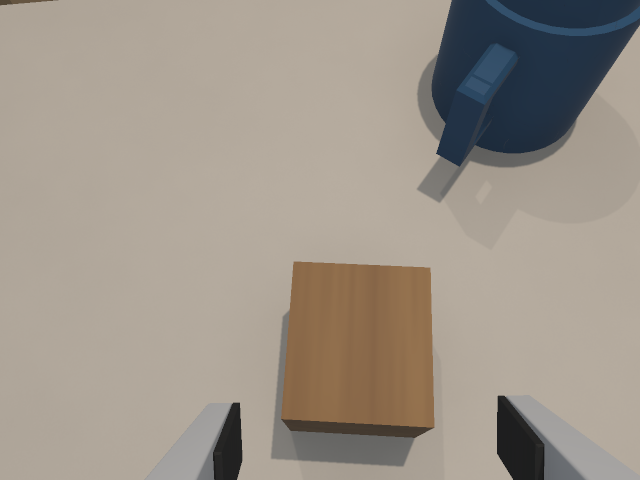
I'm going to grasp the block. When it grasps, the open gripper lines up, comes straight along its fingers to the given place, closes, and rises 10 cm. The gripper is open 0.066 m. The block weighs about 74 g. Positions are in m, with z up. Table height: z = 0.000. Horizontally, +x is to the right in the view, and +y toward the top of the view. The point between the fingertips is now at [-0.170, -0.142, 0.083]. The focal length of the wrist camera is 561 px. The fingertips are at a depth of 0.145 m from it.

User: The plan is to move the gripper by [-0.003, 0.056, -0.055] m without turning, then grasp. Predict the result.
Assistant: It's held firmly, and lifts cleanly.

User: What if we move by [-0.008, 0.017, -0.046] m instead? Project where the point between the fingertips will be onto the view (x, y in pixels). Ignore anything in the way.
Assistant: [336, 387]

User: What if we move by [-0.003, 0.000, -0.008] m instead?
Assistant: [357, 430]

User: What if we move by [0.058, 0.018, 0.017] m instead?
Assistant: [610, 344]

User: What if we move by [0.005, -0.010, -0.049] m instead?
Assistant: [376, 472]

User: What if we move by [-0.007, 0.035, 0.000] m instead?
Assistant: [341, 299]

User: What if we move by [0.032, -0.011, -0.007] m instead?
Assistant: [490, 475]
